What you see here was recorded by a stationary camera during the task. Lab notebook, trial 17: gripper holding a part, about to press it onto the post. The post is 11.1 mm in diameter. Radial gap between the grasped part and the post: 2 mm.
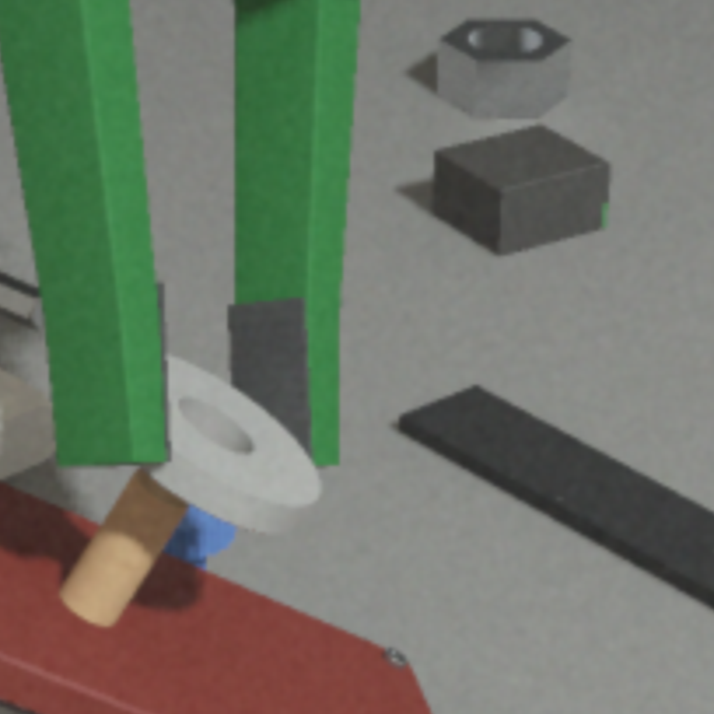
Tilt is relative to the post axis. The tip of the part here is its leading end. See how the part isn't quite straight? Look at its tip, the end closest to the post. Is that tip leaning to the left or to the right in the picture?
Left
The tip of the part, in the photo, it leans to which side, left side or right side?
left
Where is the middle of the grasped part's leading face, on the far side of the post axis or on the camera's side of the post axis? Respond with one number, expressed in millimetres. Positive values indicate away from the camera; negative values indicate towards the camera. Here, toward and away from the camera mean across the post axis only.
1.3
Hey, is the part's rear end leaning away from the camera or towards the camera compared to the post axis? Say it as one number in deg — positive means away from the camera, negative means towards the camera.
-1
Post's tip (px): (162, 488)
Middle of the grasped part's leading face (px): (196, 454)
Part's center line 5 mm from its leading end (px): (211, 431)
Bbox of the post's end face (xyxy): [134, 468, 190, 508]
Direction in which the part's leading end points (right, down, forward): [-0.54, 0.76, 0.35]
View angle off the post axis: 70°
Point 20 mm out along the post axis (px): (223, 393)
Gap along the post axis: 7.8 mm
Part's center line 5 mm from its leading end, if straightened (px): (211, 431)
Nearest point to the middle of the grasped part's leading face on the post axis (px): (186, 451)
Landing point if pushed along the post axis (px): (172, 491)
